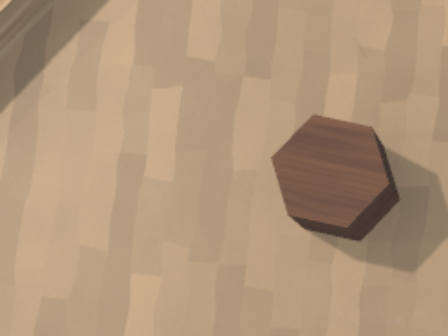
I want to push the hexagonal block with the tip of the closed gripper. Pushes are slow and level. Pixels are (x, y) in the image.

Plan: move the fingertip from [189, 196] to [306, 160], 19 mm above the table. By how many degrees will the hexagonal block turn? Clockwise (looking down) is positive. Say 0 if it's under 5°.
30
